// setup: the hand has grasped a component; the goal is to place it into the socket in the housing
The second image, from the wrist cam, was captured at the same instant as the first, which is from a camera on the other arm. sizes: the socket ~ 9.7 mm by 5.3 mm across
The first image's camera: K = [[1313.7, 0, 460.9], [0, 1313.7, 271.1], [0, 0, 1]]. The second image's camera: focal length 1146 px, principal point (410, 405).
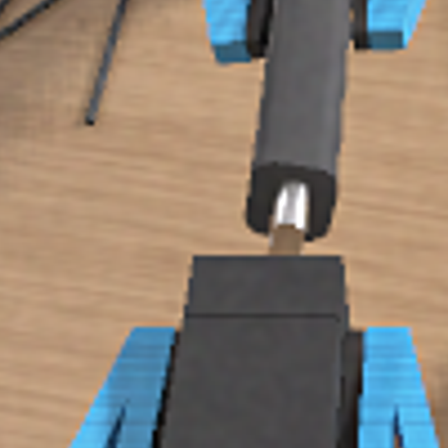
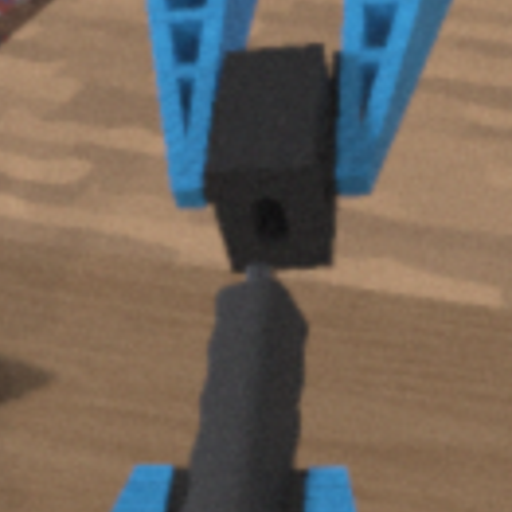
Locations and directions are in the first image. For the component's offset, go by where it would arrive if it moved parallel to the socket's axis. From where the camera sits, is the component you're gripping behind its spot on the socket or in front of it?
Behind

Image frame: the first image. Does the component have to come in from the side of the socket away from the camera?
Yes
